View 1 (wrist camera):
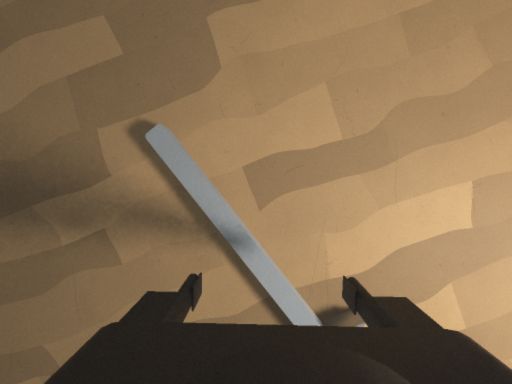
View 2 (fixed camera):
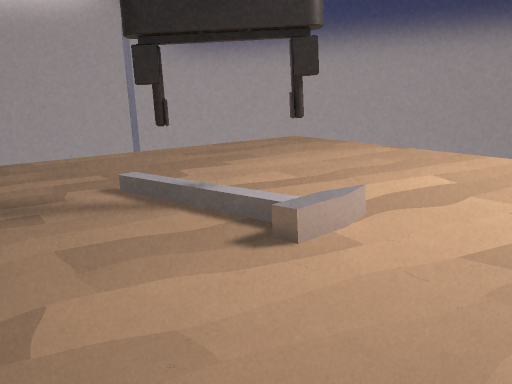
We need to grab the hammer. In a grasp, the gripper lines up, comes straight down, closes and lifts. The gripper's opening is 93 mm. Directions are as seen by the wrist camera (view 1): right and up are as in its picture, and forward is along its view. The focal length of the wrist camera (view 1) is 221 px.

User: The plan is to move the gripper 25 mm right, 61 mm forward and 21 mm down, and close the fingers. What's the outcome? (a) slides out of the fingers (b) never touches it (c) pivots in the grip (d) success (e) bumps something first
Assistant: d

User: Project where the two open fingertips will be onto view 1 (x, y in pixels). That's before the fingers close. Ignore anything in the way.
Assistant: [244, 278] and [343, 280]

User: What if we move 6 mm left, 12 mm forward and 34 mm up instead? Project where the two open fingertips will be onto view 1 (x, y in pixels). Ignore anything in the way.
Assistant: [196, 229] and [326, 231]

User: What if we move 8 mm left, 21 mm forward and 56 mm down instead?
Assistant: [198, 344] and [321, 348]

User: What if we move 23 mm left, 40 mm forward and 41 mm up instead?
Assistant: [186, 214] and [296, 216]

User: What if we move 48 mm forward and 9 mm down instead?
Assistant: [215, 270] and [320, 273]

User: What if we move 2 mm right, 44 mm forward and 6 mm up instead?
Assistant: [216, 255] and [324, 257]

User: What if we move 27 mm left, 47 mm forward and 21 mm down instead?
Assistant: [184, 285] and [290, 287]
